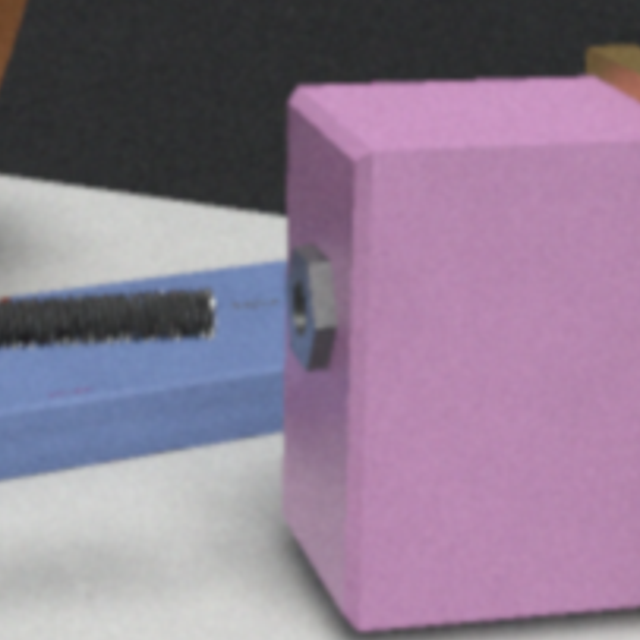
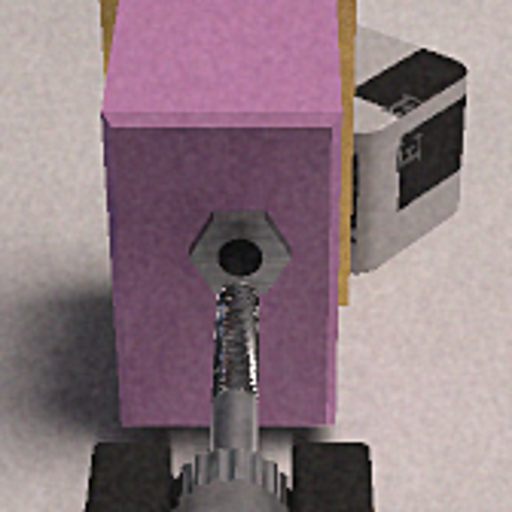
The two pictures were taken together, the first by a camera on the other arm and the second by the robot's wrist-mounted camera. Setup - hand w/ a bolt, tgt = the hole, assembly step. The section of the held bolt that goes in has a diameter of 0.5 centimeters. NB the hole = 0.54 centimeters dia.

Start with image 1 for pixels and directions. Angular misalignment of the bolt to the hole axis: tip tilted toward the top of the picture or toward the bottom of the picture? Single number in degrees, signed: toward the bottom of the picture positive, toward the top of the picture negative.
0.0
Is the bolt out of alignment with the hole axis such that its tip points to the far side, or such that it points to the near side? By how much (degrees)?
0.0 degrees
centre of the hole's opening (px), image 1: (299,308)
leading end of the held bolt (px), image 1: (211,313)
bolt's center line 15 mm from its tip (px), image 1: (49,322)
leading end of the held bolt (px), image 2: (238,298)
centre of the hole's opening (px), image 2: (240,257)
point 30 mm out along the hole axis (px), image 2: (234,413)
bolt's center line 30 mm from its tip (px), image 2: (232,464)
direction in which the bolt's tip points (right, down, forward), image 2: [0.00, -0.59, 0.81]
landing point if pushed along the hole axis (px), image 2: (239,258)
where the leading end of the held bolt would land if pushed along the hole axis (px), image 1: (299,308)
